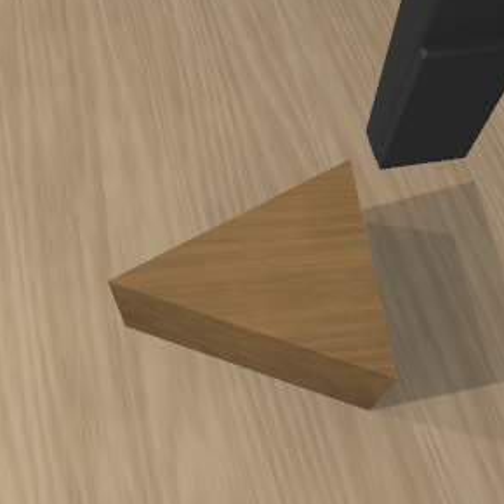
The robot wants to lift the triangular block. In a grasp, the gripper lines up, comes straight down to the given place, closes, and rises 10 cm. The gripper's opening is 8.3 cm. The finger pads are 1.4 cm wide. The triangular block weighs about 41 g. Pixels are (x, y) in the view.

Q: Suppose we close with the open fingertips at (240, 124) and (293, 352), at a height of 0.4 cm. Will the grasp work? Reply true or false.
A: false
